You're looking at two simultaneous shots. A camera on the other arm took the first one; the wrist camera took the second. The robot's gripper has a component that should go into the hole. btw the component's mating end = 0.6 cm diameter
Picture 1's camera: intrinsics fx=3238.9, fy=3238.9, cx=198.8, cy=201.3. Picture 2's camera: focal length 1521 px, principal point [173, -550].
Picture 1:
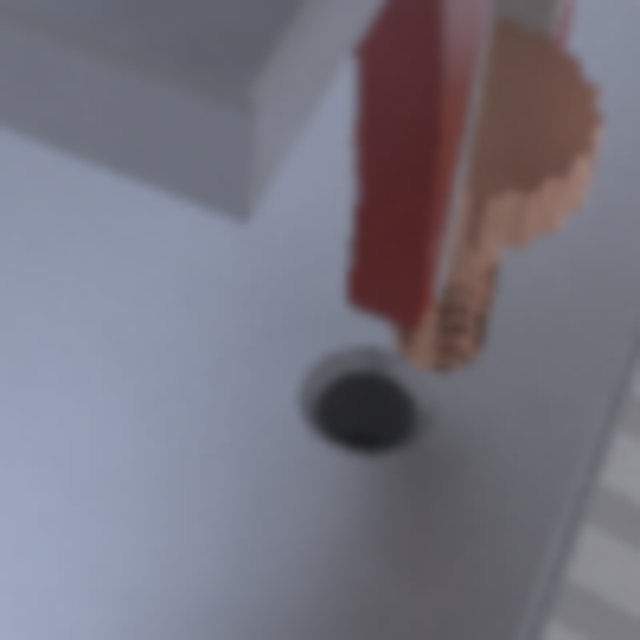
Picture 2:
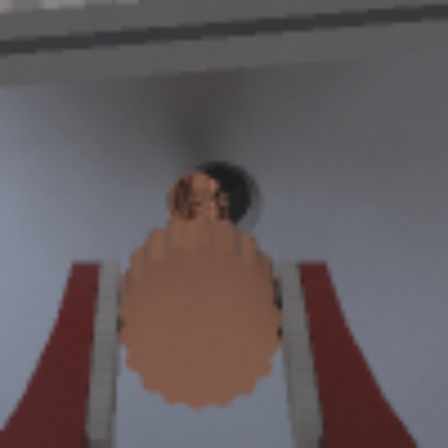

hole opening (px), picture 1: [367, 400]
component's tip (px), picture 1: [437, 338]
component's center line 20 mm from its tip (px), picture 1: [475, 130]
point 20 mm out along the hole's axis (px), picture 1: [391, 197]
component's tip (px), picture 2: [196, 199]
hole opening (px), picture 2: [219, 203]
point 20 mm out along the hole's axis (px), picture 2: [224, 317]
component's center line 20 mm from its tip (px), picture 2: [200, 311]
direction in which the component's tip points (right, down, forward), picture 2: [0.00, 0.00, 1.00]
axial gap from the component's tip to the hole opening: 6 mm
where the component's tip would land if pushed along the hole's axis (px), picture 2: [196, 171]
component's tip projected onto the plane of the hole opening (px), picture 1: [430, 392]

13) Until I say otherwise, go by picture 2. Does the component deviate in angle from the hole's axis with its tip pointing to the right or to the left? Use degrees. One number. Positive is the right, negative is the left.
0

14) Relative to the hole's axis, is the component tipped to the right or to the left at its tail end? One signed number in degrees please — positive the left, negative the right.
0

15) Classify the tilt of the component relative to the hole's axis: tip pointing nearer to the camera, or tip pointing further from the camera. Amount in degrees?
further, 2 degrees

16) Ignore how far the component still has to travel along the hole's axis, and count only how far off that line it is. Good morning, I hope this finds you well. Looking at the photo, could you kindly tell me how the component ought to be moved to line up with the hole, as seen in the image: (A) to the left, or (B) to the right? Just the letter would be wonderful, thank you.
B

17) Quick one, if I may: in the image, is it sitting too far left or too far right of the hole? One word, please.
left

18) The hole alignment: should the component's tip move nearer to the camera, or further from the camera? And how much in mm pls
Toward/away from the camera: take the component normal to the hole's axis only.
further, 3 mm

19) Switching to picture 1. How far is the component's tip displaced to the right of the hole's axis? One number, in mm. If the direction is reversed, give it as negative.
4
